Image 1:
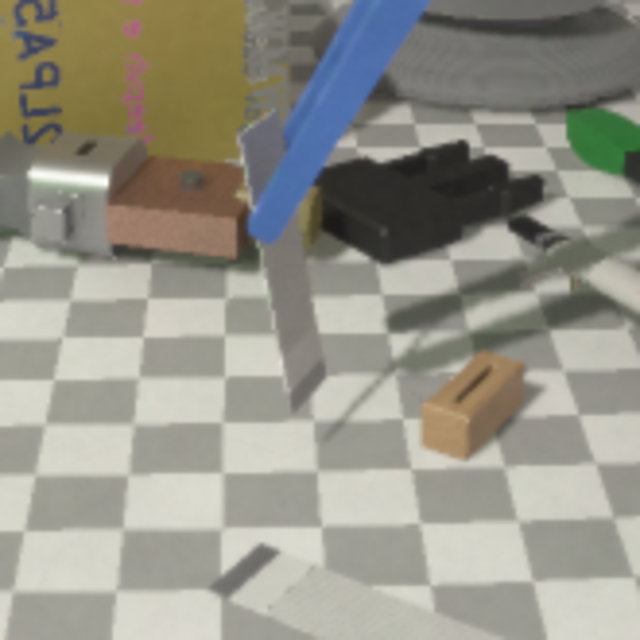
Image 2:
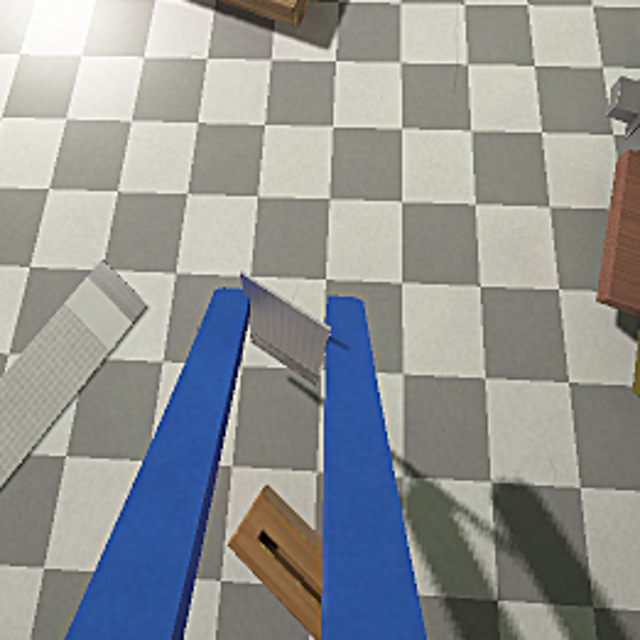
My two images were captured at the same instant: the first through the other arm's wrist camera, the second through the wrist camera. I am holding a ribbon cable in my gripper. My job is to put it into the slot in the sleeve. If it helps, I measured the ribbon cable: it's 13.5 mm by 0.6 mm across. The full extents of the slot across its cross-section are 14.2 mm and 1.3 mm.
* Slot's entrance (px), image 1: (475, 382)
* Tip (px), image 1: (308, 396)
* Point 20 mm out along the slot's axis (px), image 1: (481, 275)
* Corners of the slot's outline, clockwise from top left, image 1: (452, 399), (490, 363), (497, 365), (459, 401)
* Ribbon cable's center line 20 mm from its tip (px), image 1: (288, 284)
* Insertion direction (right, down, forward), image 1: [-0.01, 0.88, 0.47]
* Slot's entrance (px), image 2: (294, 571)
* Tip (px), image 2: (283, 362)
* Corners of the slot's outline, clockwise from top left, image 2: (263, 531), (332, 603), (327, 612), (257, 539)
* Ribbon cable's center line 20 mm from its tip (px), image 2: (284, 341)
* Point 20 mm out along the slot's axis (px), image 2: (279, 611)
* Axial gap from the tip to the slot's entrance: 0.04 cm
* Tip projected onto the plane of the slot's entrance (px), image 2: (284, 362)
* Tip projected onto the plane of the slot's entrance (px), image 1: (308, 397)
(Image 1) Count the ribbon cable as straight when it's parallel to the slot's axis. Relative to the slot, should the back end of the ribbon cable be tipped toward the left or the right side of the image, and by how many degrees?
Toward the right side, 10 degrees
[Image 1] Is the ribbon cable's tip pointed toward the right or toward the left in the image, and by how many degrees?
Toward the right, 10°
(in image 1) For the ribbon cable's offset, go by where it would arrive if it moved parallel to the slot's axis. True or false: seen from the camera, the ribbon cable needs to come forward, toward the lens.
False
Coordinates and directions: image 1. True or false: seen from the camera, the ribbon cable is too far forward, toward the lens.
True
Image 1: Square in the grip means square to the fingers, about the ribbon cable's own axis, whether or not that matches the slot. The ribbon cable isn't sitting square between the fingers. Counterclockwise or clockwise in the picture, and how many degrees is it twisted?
Clockwise, 26°
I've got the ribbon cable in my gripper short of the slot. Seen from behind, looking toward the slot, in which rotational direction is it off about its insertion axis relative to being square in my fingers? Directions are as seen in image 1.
Clockwise
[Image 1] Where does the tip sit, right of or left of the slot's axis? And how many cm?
2.76 cm left
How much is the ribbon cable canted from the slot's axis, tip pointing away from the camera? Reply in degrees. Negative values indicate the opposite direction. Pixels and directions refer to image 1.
-5
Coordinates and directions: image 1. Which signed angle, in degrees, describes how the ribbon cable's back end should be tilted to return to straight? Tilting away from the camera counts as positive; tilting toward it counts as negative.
-5°
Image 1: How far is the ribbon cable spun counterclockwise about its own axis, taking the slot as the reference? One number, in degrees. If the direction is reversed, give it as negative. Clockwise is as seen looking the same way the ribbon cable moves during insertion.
8
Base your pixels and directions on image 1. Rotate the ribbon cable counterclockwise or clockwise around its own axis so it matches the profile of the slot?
Clockwise
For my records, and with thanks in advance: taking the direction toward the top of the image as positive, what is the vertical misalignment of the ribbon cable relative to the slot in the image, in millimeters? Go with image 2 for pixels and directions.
+28.2 mm
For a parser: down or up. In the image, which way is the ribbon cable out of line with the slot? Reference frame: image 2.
up
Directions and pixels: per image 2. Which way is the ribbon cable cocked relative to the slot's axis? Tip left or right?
Left
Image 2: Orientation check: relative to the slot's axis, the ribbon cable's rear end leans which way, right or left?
Right
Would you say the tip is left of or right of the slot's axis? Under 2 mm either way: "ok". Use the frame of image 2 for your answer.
Left
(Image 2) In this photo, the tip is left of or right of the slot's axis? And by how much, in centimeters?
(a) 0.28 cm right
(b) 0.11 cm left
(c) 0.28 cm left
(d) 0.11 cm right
c
